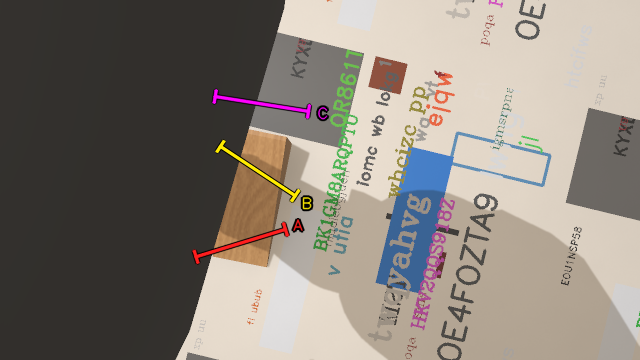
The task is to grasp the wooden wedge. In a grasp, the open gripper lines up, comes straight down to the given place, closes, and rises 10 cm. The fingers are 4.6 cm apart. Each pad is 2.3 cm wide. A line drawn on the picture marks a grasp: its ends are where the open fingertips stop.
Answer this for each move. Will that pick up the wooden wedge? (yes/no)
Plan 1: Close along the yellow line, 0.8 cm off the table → yes
